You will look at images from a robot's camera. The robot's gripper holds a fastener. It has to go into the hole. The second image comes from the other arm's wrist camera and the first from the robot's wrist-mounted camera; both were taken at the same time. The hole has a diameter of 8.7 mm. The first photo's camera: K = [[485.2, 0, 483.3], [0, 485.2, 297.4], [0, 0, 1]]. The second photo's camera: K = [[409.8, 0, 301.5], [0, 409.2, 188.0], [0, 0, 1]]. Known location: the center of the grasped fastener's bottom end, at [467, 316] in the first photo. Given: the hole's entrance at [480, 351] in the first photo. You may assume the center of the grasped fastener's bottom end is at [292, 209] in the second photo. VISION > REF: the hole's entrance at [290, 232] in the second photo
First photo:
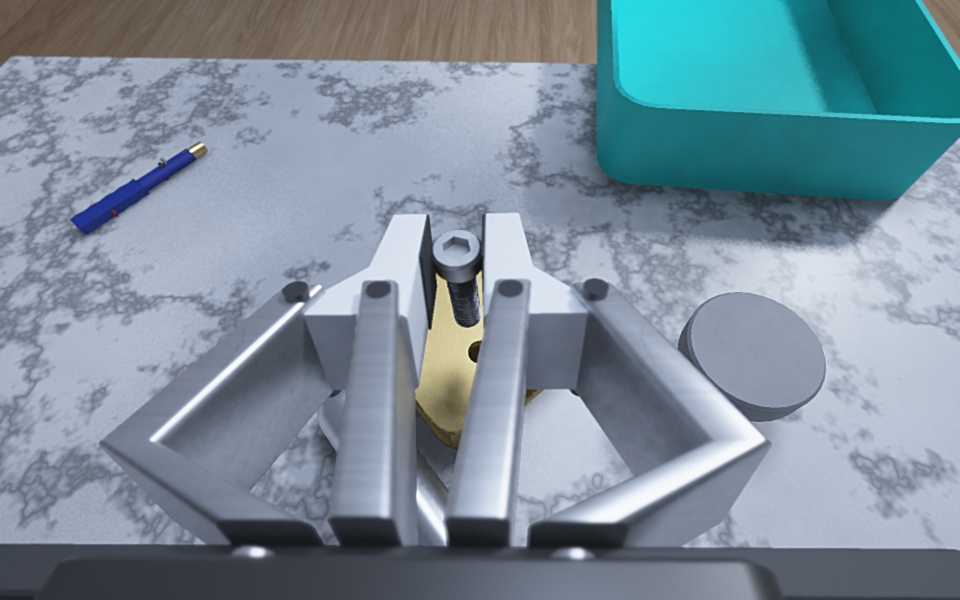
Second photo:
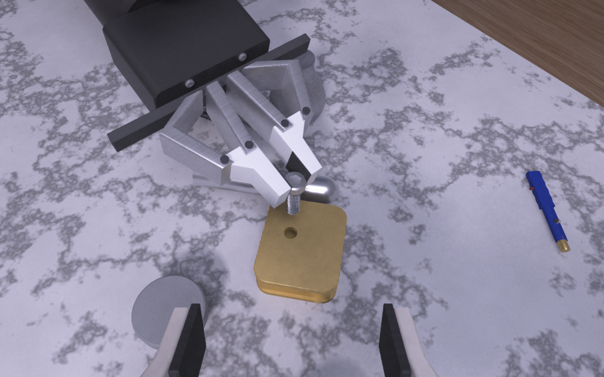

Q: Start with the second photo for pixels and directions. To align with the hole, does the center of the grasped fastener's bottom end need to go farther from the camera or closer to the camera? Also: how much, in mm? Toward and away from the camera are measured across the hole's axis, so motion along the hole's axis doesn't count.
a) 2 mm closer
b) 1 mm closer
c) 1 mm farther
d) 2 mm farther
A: a
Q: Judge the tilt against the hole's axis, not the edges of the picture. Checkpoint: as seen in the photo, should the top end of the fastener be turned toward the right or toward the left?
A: left
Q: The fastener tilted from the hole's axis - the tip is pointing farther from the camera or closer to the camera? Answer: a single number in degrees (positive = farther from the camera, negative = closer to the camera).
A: 0
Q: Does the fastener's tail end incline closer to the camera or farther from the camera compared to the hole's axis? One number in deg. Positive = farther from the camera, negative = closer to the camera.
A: 0
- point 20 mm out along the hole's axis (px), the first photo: [478, 323]
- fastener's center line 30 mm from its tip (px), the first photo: [456, 250]
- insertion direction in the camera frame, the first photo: [0.03, 0.52, 0.85]
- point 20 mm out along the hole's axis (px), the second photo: [290, 217]
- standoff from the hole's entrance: 25 mm
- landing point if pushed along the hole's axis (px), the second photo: [293, 229]
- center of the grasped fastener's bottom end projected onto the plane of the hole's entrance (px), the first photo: [472, 353]
